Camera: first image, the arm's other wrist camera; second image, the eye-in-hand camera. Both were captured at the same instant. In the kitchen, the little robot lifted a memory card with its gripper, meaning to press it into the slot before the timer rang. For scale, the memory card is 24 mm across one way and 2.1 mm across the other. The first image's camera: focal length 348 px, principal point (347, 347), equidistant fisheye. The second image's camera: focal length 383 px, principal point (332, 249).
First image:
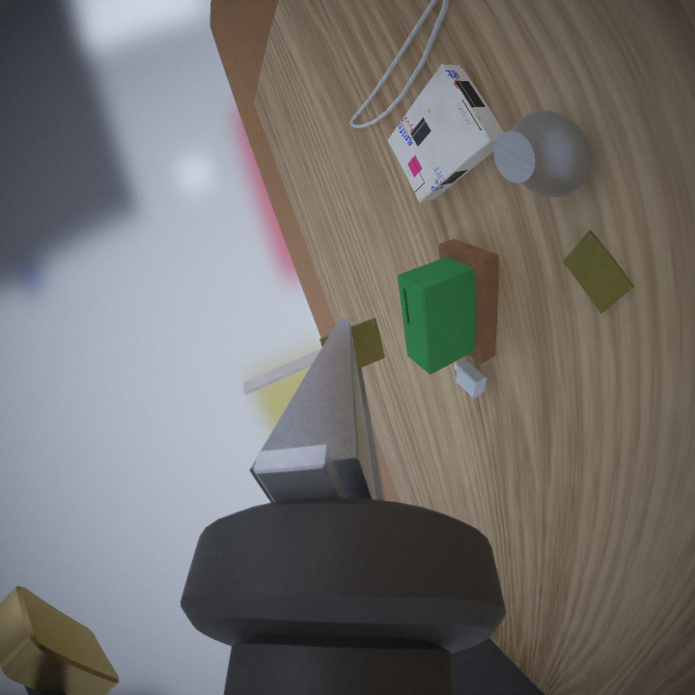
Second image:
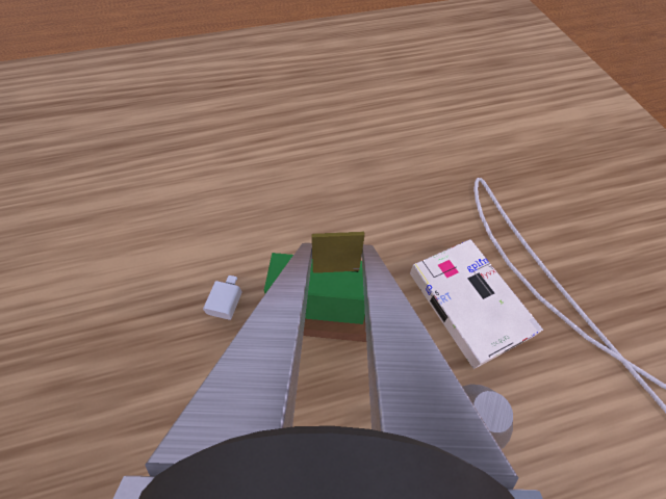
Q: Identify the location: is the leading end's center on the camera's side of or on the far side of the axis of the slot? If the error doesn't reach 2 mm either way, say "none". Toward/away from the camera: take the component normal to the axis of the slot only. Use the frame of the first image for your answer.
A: Camera's side
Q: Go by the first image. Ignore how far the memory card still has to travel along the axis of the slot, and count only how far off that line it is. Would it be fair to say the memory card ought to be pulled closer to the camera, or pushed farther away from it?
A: pushed
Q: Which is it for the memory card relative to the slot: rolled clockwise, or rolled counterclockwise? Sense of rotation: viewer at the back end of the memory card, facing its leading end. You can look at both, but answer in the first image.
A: Counterclockwise
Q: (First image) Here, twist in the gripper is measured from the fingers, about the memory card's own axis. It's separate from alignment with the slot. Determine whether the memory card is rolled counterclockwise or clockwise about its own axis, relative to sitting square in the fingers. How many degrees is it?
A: 5.8° counterclockwise
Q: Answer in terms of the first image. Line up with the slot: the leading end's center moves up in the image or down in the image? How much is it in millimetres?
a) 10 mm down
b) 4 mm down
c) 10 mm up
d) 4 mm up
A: c
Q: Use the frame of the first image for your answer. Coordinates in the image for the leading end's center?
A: (380, 337)
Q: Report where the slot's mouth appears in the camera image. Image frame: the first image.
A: (406, 307)
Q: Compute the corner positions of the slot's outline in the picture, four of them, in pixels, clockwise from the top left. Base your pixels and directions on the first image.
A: (402, 288), (405, 289), (409, 324), (407, 323)
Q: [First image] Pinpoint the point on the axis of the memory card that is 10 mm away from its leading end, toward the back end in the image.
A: (363, 344)
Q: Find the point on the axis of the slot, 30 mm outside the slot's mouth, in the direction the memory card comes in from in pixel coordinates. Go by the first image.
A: (363, 325)
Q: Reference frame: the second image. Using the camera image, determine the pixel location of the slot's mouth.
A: (338, 268)
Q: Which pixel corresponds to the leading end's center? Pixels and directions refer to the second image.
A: (336, 270)
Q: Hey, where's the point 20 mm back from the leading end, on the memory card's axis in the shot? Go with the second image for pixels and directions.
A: (337, 248)
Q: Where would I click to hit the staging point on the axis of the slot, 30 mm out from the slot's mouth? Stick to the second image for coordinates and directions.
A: (339, 241)
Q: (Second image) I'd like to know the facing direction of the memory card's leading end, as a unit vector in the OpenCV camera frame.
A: [-0.02, 0.56, 0.83]
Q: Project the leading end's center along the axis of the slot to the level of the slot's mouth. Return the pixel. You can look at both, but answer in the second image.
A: (335, 294)
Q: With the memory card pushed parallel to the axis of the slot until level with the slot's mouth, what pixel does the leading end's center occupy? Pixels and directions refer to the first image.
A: (423, 318)
